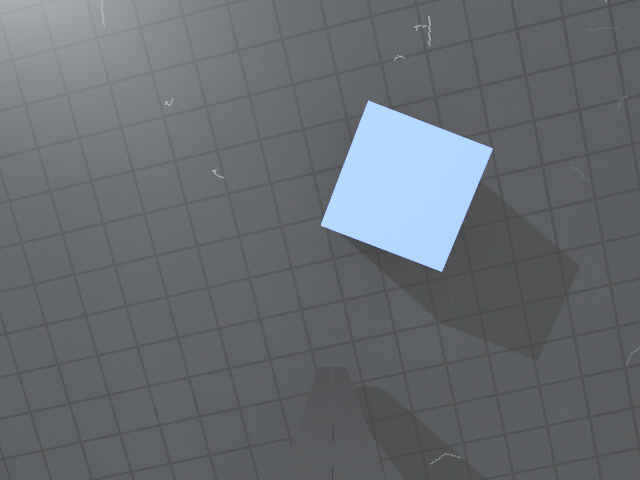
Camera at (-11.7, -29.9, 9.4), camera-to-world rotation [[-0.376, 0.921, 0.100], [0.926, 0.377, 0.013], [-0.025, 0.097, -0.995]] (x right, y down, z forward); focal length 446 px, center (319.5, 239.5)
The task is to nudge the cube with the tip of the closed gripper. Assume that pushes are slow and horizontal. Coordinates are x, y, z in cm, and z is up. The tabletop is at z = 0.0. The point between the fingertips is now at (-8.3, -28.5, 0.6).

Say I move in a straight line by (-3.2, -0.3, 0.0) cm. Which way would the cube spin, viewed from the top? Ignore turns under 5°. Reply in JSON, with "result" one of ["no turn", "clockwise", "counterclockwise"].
{"result": "no turn"}

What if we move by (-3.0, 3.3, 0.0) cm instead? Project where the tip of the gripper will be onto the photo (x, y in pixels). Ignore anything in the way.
(541, 305)
